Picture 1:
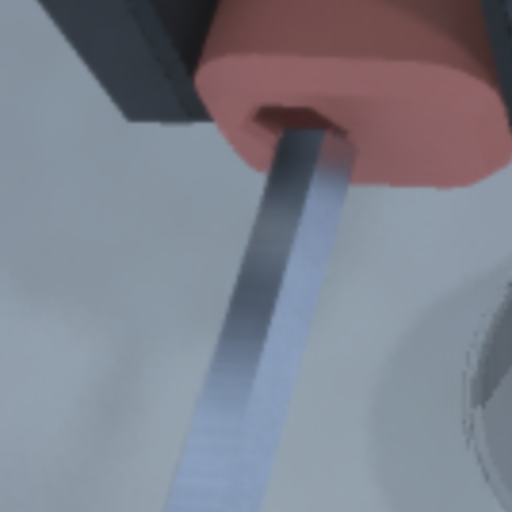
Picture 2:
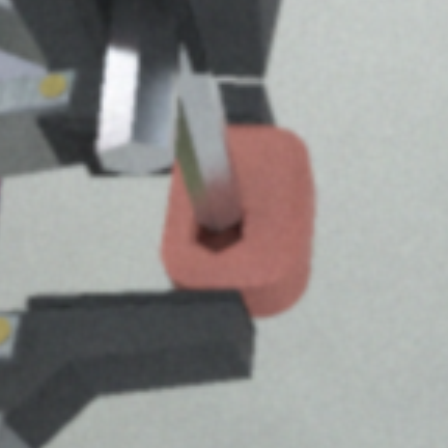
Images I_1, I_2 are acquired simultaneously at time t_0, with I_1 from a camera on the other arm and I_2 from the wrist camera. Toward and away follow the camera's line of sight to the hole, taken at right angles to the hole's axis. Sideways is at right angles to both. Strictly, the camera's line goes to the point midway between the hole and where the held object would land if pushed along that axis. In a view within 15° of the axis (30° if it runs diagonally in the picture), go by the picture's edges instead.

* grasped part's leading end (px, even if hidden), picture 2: (219, 209)
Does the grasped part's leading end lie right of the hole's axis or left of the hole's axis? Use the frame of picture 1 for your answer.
right
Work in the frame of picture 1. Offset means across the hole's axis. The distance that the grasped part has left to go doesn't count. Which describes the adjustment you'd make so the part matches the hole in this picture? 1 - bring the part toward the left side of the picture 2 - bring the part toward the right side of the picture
1
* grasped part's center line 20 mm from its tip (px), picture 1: (258, 345)
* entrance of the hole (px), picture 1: (294, 130)
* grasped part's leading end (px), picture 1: (317, 142)
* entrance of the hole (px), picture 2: (219, 227)
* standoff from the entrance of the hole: 1 mm
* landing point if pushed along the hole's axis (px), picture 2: (220, 212)
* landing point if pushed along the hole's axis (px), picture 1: (320, 131)
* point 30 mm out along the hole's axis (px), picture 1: (209, 439)
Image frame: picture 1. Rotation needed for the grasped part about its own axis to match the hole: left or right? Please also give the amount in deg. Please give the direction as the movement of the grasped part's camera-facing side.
4° right
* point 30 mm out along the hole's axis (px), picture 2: (189, 138)
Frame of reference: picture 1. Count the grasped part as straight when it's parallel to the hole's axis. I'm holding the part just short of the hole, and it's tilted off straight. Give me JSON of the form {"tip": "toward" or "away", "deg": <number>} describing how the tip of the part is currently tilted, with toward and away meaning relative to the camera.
{"tip": "toward", "deg": 3}
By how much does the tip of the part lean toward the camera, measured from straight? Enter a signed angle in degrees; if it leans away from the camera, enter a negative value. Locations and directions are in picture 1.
3°
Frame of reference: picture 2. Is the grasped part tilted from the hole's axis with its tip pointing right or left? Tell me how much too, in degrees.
1° left
